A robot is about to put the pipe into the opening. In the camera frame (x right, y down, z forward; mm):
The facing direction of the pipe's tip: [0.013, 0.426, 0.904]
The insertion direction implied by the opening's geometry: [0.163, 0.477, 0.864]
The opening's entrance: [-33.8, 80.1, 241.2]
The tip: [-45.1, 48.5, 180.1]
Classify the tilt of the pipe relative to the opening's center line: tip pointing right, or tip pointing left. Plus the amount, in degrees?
Left, 8.6°

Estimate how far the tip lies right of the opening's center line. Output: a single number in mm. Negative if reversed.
0.0

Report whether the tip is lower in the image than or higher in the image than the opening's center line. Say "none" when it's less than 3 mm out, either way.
none

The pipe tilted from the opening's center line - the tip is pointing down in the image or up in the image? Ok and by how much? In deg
Up, 3.7°
